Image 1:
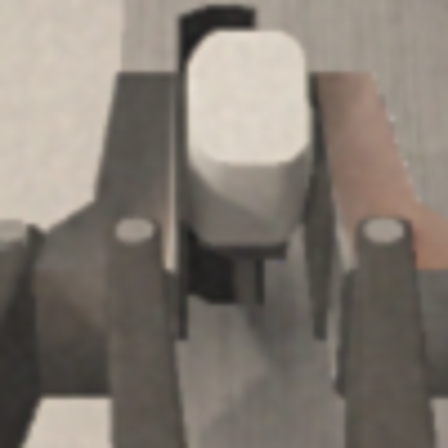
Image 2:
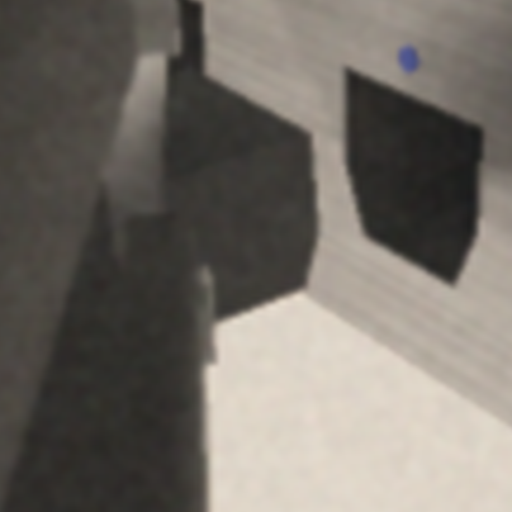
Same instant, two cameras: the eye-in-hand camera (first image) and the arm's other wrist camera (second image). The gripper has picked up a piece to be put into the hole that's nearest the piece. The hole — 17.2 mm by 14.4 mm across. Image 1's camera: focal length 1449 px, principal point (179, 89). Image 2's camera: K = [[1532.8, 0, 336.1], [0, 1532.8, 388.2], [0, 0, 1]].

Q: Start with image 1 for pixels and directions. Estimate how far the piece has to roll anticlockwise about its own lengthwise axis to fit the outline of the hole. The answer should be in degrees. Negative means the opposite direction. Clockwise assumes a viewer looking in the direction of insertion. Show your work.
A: Across its tip, its midline runs from (196, 210) to (283, 210)
Matched to the hole, that would run from (196, 210) to (283, 210)
So it's rolled about 0°
=> 0
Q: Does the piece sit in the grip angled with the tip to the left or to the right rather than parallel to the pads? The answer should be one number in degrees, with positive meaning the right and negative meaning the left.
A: 0
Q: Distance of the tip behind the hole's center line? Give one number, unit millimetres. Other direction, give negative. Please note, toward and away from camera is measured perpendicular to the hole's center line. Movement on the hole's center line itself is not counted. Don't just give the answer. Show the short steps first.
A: Image 1: tip at (240, 210), hole at (219, 254)
Image 2: tip at (260, 181), hole at (408, 180)
Let g be the gap along the axis, d the offset away from image 1's camera, and s the offset to the right in image 1
s ≈ 1.4 mm
In image 1 it looks 7.4 mm out along the axis: 0.36 g + 0.93 d - 0.01 s = 7.4
In image 2 it looks 10.8 mm out along the axis: 0.82 g + 0.42 d - 0.4 s = 10.8
Solving: g = 12.2 mm, d = 3.3 mm
=> 3.3
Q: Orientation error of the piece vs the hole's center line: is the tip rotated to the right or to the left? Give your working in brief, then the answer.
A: Tip at (240, 210)
30 mm back along its center line: (248, 123)
If it were straight, that would be at (262, 129)
The difference has a component of 14.7 px to the left
At about 7.24 px/mm, that's 14.7 / 7.24 = 2.0 mm
Its tail end leans asin(2.0 / 30) = 4° that way, so its tip points to the right
=> right
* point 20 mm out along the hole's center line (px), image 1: (231, 208)
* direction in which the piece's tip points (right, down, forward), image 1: [0.00, 0.48, 0.88]
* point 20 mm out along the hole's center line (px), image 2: (193, 248)
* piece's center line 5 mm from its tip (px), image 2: (203, 201)
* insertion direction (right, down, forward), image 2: [0.81, -0.31, 0.50]
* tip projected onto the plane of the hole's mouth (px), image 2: (387, 144)
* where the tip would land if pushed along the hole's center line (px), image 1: (232, 238)
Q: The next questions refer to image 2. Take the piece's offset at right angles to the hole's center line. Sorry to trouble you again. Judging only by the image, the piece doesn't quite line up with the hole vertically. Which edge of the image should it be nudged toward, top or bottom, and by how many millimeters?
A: Bottom, 3.3 mm
